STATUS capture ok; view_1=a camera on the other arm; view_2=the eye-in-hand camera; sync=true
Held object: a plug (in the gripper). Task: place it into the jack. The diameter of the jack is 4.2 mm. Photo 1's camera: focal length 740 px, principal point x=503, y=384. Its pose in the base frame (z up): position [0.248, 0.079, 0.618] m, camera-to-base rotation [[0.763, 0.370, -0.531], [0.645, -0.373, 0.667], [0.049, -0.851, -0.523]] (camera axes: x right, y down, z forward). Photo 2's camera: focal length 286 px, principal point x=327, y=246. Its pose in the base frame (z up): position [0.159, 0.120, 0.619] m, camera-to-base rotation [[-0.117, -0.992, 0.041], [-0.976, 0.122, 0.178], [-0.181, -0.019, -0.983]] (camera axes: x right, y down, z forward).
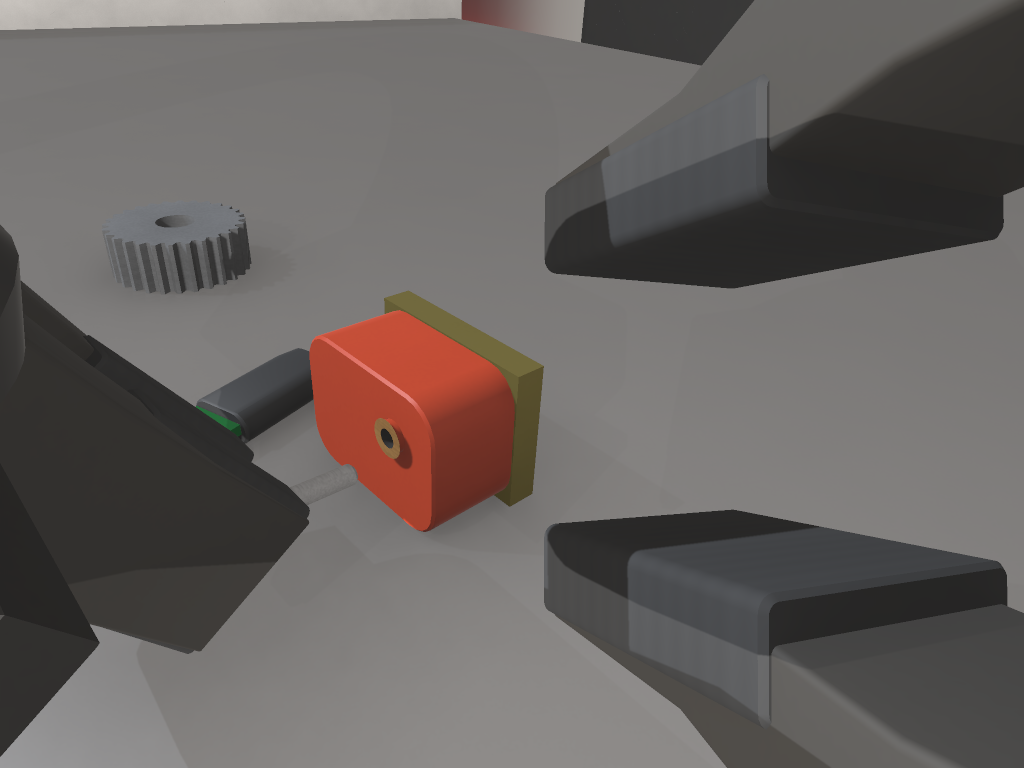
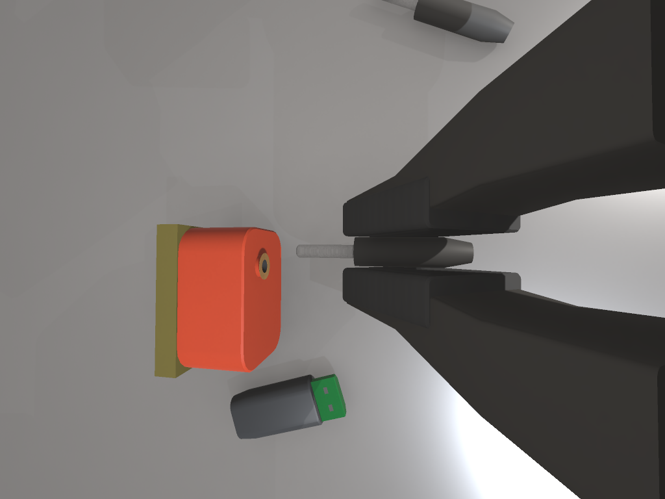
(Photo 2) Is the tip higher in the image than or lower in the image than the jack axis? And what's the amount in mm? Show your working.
Tip at x=297, y=250, jack at x=264, y=266
Gap along the axis ≈ 10.7 mm
Pushed straight in, it lands at x=264, y=250
Its miss has a component of 15.4 px toward the top of the picture
Scale that way ≈ 3.16 px/mm
Offset = 15.4 / 3.16 = 4.9 mm
Final answer: Higher, 4.9 mm
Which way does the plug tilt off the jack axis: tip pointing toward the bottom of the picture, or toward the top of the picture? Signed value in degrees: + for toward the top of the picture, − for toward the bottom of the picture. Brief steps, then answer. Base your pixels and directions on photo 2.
Tip at x=297, y=250
30 mm back along its center line: x=396, y=252
If it were straight, that would be at x=396, y=251
The difference has a component of 0.9 px toward the bottom of the picture
At about 3.45 px/mm, that's 0.9 / 3.45 = 0.3 mm
Its rear end leans asin(0.3 / 30) = 1° that way, so its tip points toward the top of the picture
Final answer: 1
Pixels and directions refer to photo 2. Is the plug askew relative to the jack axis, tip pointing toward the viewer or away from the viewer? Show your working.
If it were straight, the plug would be seen about 74° from end-on
It's seen about 72° from end-on
Its rear end leans 74 - 72 = 2° toward the viewer, so its tip points away from the viewer
Final answer: Away
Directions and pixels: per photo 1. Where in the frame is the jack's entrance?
x=387, y=438
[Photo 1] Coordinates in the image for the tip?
x=353, y=473
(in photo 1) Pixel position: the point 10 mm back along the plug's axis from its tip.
x=303, y=494
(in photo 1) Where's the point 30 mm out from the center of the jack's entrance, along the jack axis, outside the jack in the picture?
x=240, y=504
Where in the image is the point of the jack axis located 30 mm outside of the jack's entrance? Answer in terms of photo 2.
x=359, y=267
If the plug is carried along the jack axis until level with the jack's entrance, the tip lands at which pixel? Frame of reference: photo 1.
x=402, y=450
